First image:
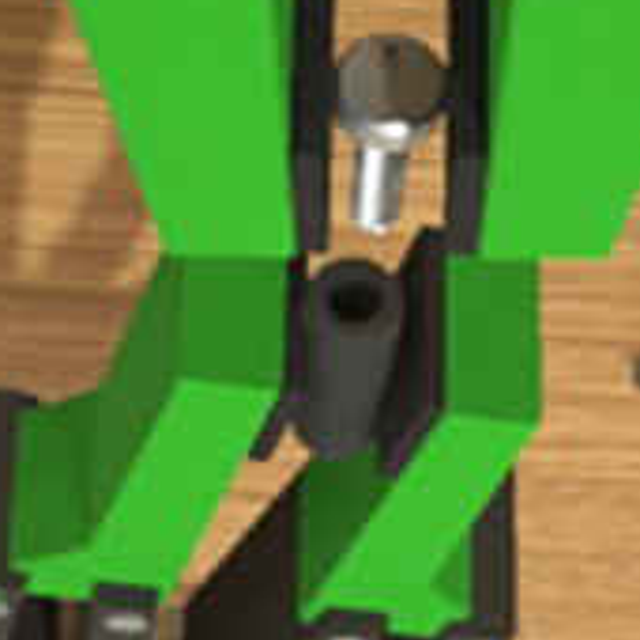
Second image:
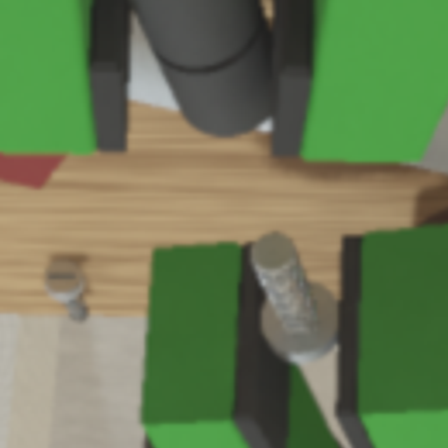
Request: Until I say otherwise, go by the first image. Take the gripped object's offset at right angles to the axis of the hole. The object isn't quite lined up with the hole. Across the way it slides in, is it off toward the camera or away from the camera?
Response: toward
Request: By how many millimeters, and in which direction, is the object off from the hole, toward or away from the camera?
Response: 5.4 mm toward the camera
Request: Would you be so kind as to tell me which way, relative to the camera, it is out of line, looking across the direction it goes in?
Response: Toward the camera
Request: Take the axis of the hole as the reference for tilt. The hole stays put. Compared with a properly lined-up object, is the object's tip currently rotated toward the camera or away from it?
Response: The tip is rotated 5° away from the camera.
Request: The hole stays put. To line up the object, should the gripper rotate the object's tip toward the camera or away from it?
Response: Rotate the tip 5° toward the camera.
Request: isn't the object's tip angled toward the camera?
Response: no
